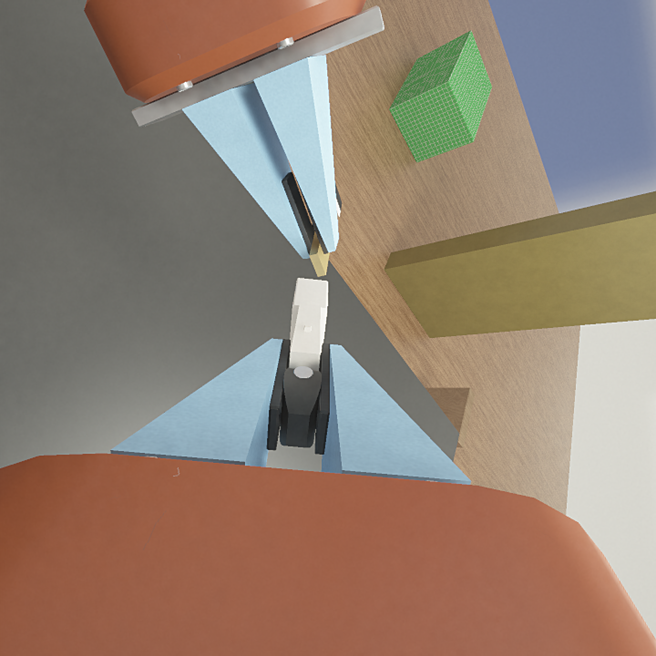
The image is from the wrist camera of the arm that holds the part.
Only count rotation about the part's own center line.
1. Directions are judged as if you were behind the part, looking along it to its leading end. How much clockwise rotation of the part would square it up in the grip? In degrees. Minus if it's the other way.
0

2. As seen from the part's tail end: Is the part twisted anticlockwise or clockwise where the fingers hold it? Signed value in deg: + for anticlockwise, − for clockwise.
0

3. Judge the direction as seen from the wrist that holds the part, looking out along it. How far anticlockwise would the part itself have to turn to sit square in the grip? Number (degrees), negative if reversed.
0
